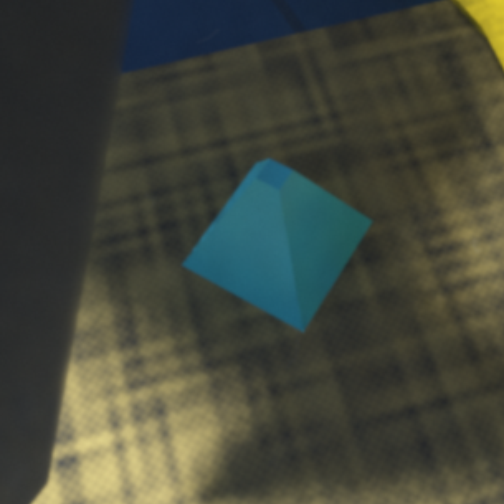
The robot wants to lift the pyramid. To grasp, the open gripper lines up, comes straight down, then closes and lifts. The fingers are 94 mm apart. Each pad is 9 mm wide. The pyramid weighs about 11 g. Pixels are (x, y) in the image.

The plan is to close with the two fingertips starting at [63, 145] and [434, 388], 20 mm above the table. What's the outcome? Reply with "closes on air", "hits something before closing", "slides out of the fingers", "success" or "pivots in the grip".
closes on air
